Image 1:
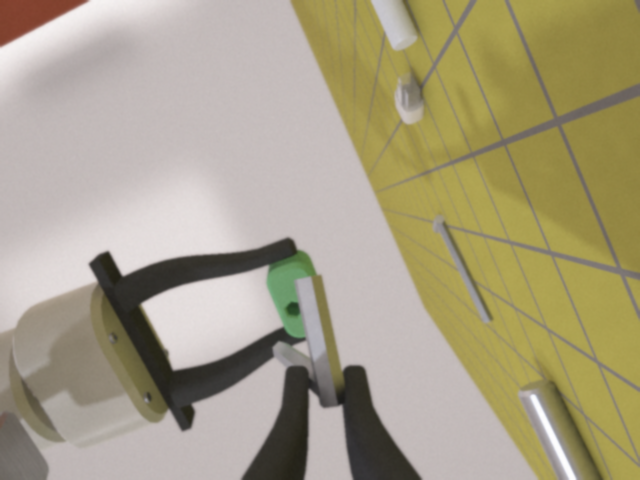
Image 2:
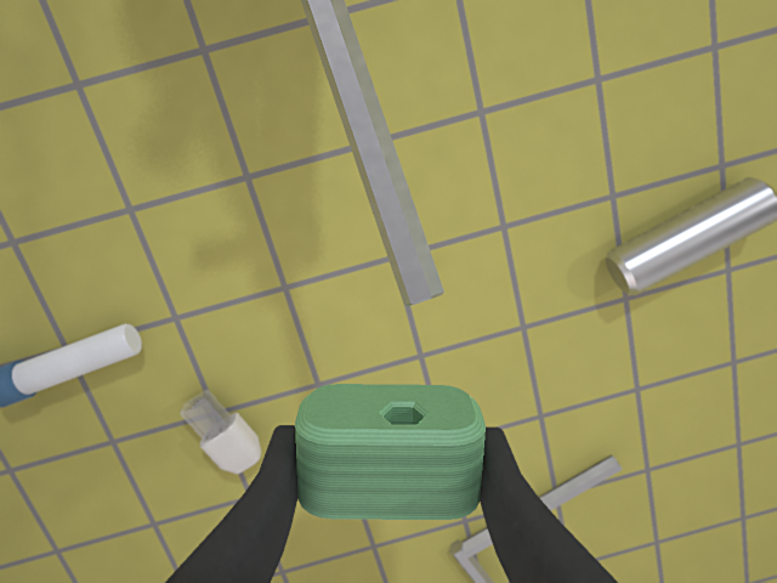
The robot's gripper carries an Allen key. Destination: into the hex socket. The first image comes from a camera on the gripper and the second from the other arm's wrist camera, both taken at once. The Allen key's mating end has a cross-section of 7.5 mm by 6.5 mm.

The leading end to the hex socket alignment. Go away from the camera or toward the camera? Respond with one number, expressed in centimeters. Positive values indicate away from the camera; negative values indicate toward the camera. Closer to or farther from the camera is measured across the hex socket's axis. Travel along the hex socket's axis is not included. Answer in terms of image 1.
-0.52
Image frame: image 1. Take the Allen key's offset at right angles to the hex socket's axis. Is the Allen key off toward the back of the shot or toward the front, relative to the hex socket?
Toward the back
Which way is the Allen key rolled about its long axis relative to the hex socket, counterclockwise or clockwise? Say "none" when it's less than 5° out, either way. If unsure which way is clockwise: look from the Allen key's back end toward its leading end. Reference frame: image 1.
clockwise
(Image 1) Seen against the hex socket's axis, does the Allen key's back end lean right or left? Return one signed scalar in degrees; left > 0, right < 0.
-10
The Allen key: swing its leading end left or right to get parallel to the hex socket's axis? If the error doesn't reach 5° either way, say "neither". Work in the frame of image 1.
right
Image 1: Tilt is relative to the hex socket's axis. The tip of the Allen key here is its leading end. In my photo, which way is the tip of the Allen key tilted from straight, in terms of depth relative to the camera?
Away from the camera
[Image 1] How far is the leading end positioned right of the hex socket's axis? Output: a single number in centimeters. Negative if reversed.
-0.52
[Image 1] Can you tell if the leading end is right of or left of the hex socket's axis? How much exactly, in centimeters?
0.52 cm left
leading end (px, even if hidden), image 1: [280, 350]
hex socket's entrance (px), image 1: [294, 309]
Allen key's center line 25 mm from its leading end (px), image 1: [291, 358]
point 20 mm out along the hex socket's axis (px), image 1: [294, 331]
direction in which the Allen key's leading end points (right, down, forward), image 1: [-0.23, 0.13, 0.96]
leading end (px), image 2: [424, 300]
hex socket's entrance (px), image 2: [403, 412]
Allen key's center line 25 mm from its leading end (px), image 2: [379, 167]
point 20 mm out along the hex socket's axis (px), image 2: [406, 319]
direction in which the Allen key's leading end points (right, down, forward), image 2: [0.32, 0.95, -0.04]
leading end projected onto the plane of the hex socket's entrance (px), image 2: [419, 431]
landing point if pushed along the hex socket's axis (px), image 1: [282, 319]
